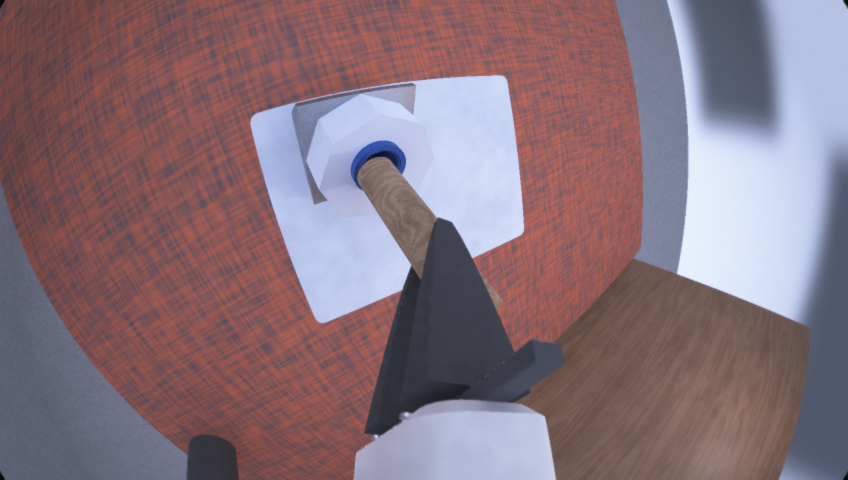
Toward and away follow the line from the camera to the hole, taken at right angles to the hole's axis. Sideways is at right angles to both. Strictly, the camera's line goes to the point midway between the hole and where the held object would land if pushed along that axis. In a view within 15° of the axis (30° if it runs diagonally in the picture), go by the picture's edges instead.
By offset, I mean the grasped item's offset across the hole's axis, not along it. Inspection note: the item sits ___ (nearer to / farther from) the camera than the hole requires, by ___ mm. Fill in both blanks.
Nearer to, 5.1 mm

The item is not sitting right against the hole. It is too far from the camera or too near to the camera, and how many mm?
Too near to the camera, by 5.1 mm.

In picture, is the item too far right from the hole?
No
